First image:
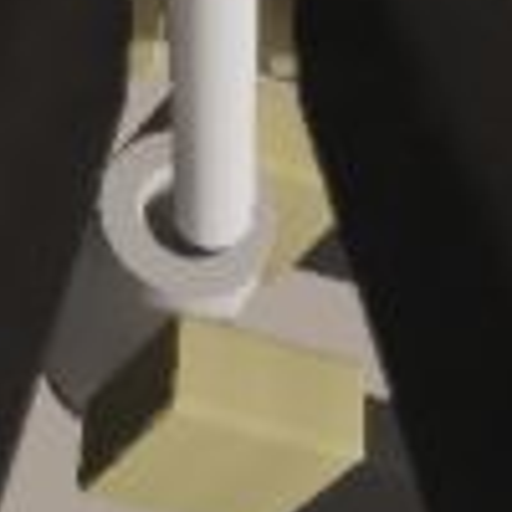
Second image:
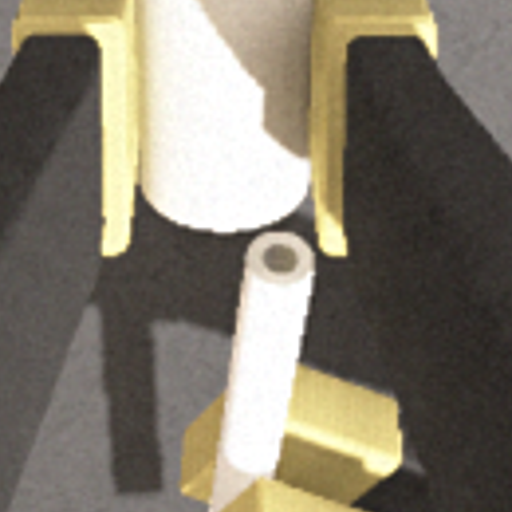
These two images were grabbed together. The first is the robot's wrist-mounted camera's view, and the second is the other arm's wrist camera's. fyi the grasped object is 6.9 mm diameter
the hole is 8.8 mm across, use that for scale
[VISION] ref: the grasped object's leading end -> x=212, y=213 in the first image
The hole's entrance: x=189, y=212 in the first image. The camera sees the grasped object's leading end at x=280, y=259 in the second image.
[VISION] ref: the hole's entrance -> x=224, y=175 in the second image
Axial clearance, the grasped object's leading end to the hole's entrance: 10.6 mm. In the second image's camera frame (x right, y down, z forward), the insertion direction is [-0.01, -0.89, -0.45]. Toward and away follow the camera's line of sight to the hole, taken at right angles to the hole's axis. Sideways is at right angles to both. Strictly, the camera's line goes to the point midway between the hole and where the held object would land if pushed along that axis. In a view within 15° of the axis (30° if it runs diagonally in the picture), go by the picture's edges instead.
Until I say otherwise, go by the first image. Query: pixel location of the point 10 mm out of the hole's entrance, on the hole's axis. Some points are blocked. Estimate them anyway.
x=215, y=158
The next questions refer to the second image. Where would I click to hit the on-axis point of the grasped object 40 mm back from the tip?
x=246, y=460
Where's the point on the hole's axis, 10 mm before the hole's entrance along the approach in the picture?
x=224, y=254
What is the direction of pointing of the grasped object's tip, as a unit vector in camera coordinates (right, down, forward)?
[0.07, -0.75, -0.66]
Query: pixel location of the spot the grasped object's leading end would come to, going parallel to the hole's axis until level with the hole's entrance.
x=281, y=175
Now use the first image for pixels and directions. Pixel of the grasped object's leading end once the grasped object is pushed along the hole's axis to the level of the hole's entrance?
x=184, y=269
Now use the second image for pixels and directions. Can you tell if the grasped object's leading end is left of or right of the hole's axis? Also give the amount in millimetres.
Right, 5.8 mm
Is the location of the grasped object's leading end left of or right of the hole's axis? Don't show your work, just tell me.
Right
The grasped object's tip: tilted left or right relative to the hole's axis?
Right
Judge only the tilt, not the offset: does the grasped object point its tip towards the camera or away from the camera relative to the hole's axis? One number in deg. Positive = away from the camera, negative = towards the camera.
-14
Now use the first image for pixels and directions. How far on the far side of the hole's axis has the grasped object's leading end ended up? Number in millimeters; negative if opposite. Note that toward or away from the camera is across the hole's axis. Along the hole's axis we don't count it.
-5.4
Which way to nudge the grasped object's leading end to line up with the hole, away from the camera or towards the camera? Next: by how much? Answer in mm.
Away, 5.4 mm
